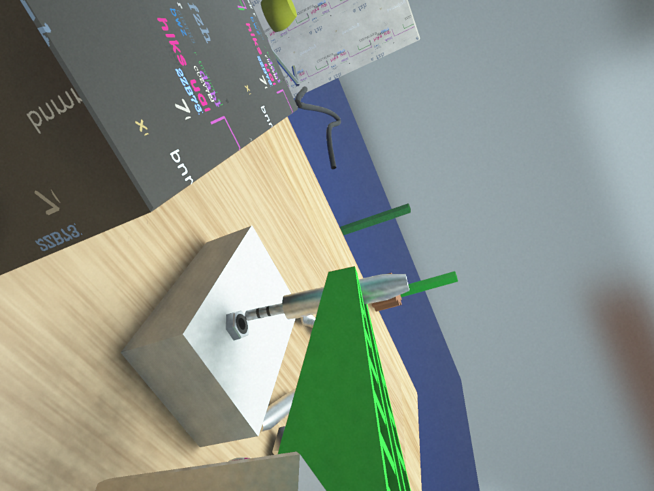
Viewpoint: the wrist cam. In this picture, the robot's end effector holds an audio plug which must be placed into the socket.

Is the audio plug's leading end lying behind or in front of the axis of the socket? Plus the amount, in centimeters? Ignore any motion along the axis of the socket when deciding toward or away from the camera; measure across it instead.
0.0 cm
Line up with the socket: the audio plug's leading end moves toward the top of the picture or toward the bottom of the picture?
Down
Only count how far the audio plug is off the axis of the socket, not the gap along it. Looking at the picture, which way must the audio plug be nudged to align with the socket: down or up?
Down
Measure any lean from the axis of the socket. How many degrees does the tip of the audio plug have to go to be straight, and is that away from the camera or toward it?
8°, away from the camera
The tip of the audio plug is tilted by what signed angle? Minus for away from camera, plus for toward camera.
+8°
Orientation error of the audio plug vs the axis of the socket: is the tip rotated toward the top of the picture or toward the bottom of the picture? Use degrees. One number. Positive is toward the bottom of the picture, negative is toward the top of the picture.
-4
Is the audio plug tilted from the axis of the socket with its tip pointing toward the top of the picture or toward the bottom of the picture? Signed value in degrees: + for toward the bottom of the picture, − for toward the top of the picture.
-4
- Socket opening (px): [241, 323]
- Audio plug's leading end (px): [246, 315]
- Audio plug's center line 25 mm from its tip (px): [319, 300]
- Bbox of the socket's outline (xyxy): [238, 317, 245, 330]
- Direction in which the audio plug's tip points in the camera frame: [-0.96, 0.22, 0.18]
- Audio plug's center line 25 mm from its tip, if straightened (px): [314, 295]
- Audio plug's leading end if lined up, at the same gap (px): [248, 321]
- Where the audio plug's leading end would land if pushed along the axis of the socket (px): [239, 317]
